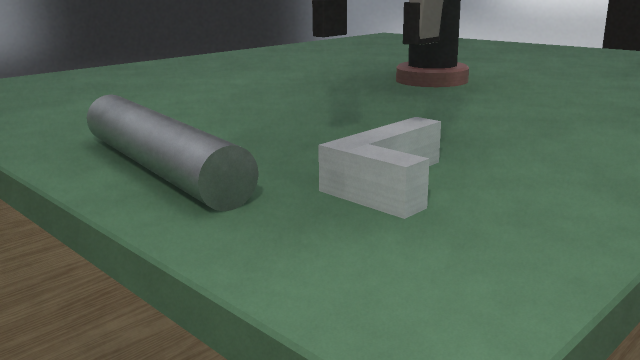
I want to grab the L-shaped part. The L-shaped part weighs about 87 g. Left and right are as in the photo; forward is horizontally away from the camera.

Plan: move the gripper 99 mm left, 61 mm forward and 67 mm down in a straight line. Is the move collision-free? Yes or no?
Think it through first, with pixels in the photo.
Path of the gripper's tip: [372, 38] to [231, 124]
Height above the table: 92 mm to 25 mm
Nothing is in the way.
Answer: Yes
